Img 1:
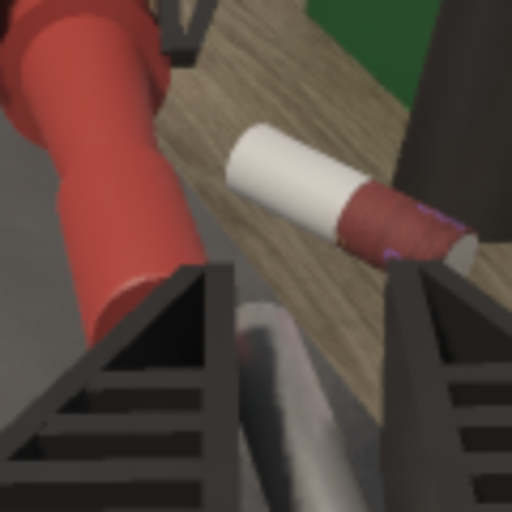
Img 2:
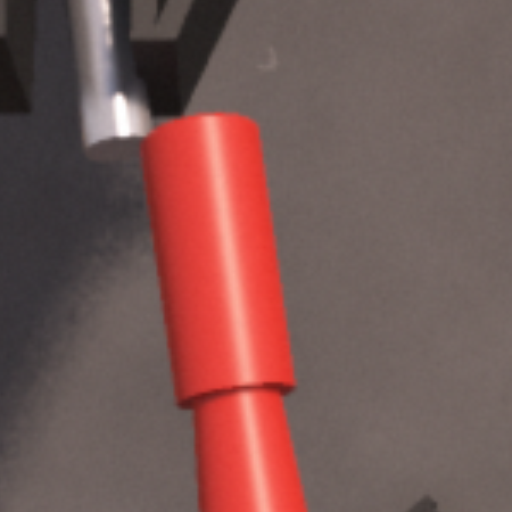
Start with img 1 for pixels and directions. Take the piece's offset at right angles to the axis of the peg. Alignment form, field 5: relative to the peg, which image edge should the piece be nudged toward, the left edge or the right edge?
Right edge
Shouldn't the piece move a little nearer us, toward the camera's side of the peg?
No
